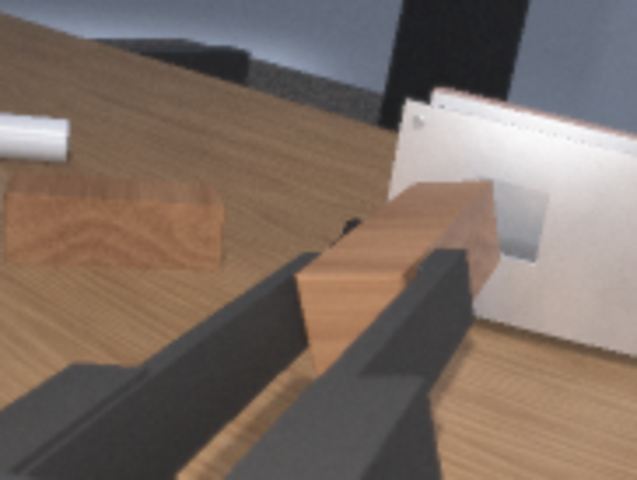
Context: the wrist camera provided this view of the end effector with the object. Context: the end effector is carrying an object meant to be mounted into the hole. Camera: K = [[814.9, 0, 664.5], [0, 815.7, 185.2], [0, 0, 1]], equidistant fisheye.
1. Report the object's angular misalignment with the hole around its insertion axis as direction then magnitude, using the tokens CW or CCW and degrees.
CCW 17
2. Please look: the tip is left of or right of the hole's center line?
left
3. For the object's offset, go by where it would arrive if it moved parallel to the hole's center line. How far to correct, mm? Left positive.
-8.1 mm
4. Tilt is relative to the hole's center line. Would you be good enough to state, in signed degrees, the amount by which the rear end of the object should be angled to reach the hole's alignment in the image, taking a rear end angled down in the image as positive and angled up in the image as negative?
-3°
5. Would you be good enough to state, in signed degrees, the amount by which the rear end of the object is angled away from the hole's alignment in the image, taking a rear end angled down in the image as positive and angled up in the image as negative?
+3°
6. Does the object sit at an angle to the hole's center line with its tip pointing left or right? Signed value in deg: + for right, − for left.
1
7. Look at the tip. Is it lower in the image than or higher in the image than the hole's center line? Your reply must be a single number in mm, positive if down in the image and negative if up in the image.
-6.8
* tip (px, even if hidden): (457, 221)
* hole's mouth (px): (506, 220)
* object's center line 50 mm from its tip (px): (399, 283)
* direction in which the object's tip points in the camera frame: [0.03, -0.24, 0.97]
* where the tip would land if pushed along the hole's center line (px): (480, 199)
